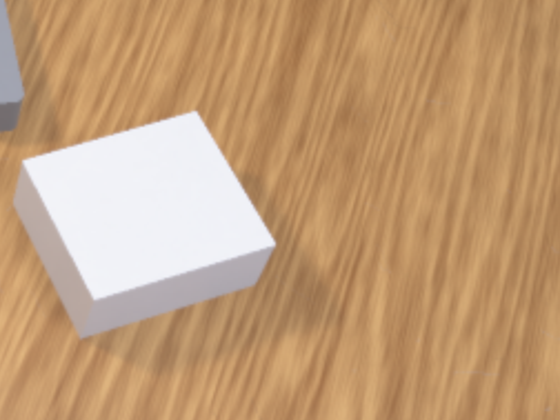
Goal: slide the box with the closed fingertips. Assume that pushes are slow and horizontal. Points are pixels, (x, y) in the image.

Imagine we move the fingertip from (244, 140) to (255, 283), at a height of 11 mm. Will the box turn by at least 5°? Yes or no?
Yes
